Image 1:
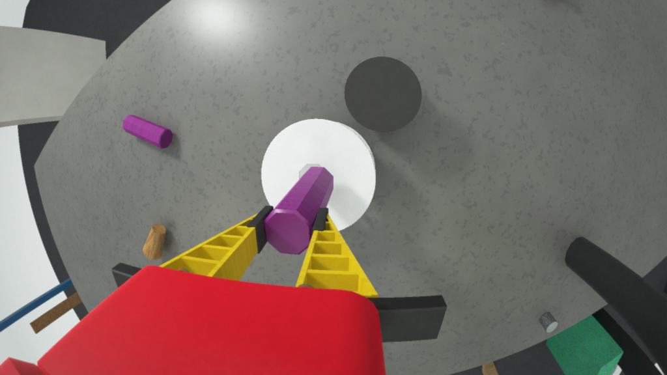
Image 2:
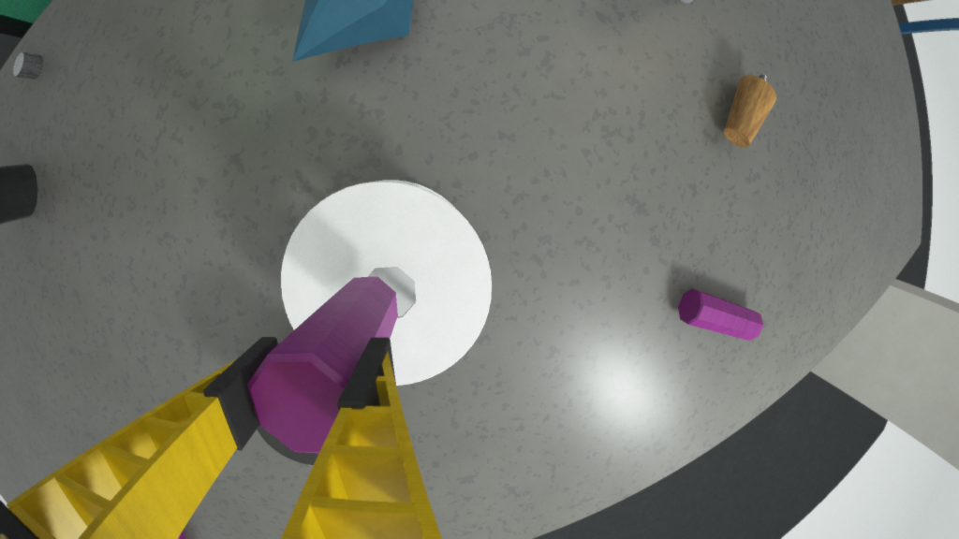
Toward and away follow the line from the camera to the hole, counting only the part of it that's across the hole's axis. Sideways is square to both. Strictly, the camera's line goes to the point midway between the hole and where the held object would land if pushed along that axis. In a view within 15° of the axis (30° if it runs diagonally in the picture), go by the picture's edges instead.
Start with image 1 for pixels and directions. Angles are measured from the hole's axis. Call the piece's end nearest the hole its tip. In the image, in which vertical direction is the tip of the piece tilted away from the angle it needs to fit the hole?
Up
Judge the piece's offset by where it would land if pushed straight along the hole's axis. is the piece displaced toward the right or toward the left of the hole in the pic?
toward the right
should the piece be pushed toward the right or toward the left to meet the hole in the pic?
toward the left
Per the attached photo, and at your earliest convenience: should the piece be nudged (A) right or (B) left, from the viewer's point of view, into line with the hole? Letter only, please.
B
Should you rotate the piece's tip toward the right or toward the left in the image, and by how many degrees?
Toward the right, 2°
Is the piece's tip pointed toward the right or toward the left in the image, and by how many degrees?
Toward the left, 2°
